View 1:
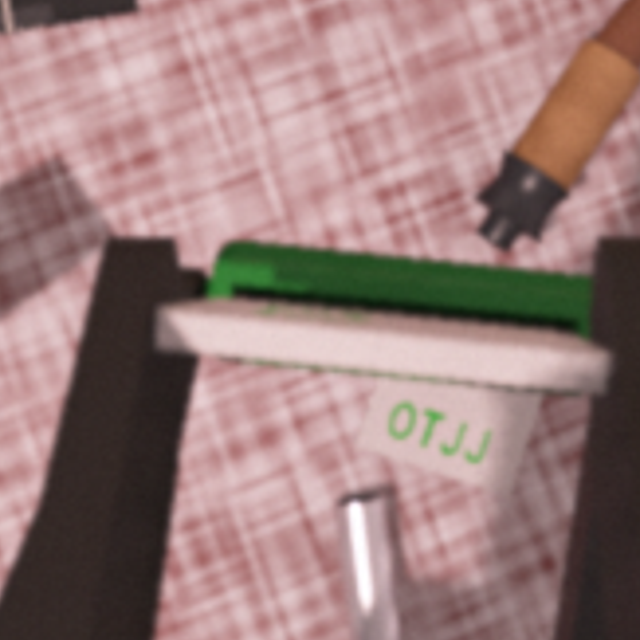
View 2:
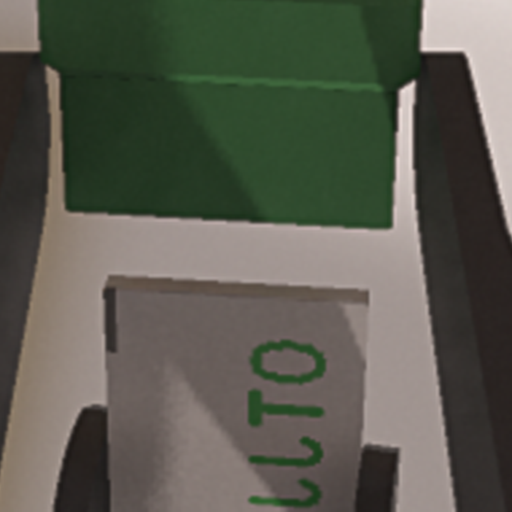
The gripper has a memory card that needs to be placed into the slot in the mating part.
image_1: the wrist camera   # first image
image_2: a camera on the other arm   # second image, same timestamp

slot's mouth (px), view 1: (403, 324)
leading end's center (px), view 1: (393, 331)
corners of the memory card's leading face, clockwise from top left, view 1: (219, 298), (570, 334), (567, 365), (215, 329)
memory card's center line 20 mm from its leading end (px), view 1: (387, 343)
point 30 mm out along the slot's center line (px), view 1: (397, 344)
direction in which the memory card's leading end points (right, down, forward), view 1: [-0.04, 0.16, 0.99]
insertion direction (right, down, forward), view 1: [-0.04, 0.15, 0.99]
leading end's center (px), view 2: (235, 288)
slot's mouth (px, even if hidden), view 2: (230, 201)
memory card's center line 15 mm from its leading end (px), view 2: (235, 418)
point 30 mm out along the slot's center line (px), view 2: (228, 466)
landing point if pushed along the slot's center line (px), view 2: (236, 203)
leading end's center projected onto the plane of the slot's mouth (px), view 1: (395, 326)
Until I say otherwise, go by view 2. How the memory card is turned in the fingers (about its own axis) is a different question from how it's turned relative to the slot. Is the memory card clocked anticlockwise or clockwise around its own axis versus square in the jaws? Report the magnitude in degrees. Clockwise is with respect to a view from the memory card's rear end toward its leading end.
5.9° clockwise
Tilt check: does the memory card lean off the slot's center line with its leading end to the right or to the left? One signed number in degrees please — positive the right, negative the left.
-0.2
